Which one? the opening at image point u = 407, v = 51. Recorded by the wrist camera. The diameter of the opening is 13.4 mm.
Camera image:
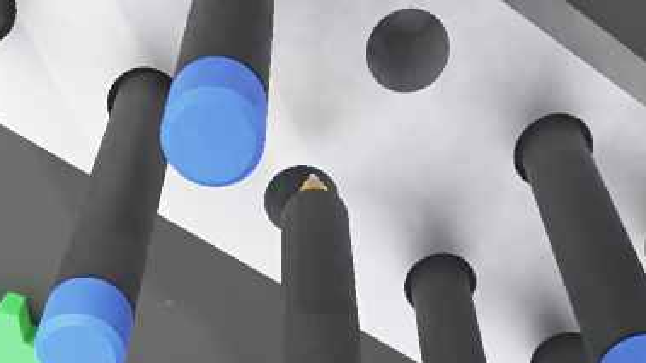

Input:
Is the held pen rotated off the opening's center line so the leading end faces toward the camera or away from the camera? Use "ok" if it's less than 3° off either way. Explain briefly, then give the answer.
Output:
Leading end at [312, 176]
50 mm back along its center line: [320, 346]
If it were straight, that would be at [314, 344]
The difference has a component of 2.3 px away from the camera
At about 6.39 px/mm, that's 2.3 / 6.39 = 0.4 mm
Its back end leans asin(0.4 / 50) = 0° that way
So: ok
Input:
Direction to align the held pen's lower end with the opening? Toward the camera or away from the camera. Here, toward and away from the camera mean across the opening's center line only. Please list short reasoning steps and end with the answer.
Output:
Leading end at [312, 176], opening at [407, 51]
Gap along the axis ≈ 7.4 mm
Pushed straight in, it lands at [312, 157]
Its miss has a component of 92.7 px away from the camera
Scale that way ≈ 5.93 px/mm
Offset = 92.7 / 5.93 = 15.6 mm
So: Toward
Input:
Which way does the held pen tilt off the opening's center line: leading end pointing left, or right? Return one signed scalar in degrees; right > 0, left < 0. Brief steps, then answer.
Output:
Leading end at [312, 176]
50 mm back along its center line: [320, 346]
If it were straight, that would be at [314, 344]
The difference has a component of 6.1 px right
At about 7.58 px/mm, that's 6.1 / 7.58 = 0.8 mm
Its back end leans asin(0.8 / 50) = 1° that way, so its leading end points left
So: -1
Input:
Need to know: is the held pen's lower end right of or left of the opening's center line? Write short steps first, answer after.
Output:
Leading end at [312, 176], opening at [407, 51]
Gap along the axis ≈ 7.4 mm
Pushed straight in, it lands at [312, 157]
Its miss has a component of 104.5 px left
Scale that way ≈ 6.08 px/mm
Offset = 104.5 / 6.08 = 17.2 mm
So: Left
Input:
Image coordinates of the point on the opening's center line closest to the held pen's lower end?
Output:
[411, 68]
